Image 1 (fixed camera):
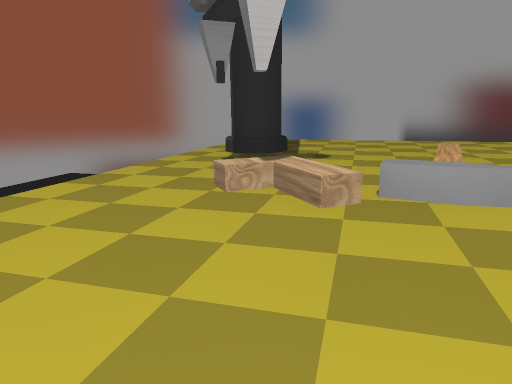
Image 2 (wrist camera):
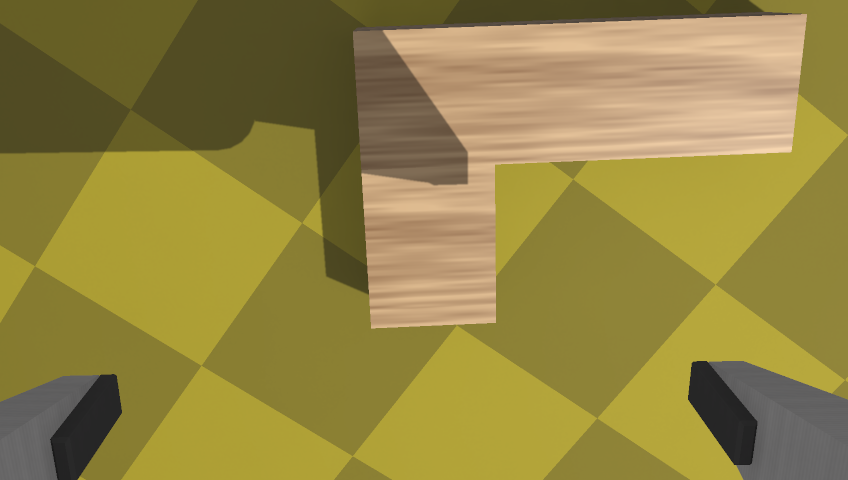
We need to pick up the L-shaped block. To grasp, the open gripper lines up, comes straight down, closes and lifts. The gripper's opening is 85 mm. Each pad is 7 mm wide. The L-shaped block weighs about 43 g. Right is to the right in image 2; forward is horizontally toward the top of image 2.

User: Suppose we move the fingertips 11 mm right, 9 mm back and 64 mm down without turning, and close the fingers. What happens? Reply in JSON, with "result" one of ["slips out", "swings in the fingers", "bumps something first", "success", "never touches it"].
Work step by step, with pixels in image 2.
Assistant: Open fingertips: (268, 287) and (631, 280)
Their height above the table: 14 mm
Way in: clear.
The fingers overlap it by 5 mm from their tips.
Width at the pads: 29 mm
Once gripped, the pads press on it head-on.
Weight: about 43 g
Center of mass: (528, 132), 41 mm horizontally from the middle of where it's gripped
The pads can hold that.
Answer: {"result": "success"}
